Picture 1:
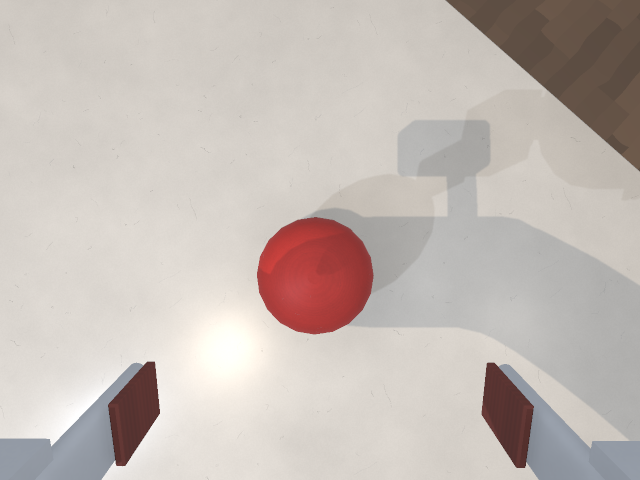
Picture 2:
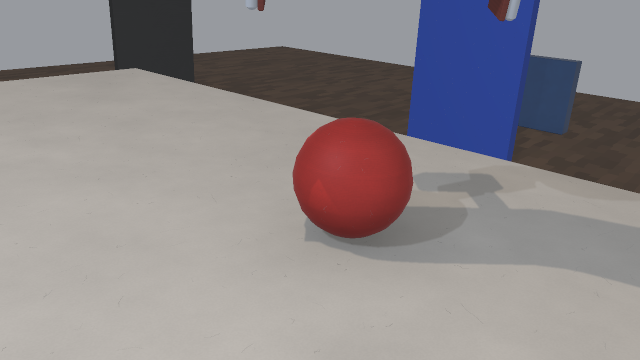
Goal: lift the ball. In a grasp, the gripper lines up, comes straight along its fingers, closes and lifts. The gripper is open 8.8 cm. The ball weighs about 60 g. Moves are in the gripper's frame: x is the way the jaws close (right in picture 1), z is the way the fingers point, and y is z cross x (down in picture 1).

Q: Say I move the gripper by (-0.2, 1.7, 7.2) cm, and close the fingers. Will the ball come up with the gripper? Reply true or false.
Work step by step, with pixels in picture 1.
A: Open fingertips: (225, 328) and (407, 329)
Their height above the table: 3.4 cm
Way in: clear.
The fingers overlap it by 1.2 cm from their tips.
They meet a corner or a slope.
That's too steep for friction to hold.
Answer: false

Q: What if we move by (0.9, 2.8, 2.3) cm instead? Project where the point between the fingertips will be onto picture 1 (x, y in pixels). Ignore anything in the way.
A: (346, 419)

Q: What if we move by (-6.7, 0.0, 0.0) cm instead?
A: (72, 386)

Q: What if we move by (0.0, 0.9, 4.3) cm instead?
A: (320, 341)

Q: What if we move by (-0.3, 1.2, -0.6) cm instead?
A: (308, 443)
